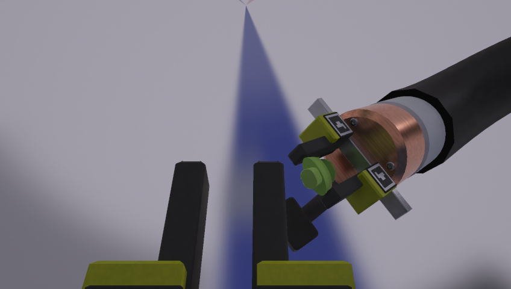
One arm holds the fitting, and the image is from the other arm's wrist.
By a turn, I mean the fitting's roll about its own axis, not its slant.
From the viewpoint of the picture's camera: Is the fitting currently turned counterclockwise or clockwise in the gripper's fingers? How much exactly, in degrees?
clockwise, 11 deg
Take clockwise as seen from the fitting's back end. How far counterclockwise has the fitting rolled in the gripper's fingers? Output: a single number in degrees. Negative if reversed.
11
